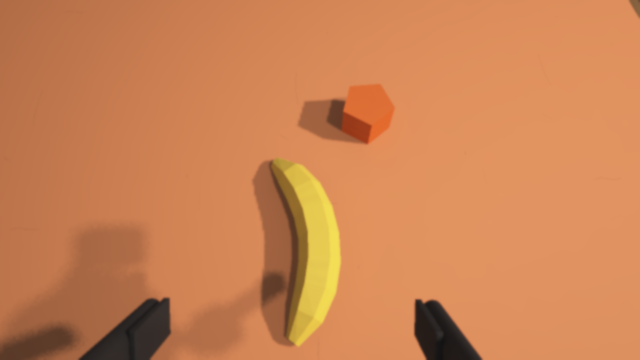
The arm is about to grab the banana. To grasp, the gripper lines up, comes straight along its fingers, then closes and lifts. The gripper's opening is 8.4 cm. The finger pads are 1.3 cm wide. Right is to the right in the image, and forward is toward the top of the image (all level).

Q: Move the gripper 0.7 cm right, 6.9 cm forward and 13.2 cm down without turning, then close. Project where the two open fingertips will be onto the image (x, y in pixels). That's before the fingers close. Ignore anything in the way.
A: (258, 236) and (374, 236)

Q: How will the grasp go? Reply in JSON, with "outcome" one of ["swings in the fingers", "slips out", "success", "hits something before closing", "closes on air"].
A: {"outcome": "success"}
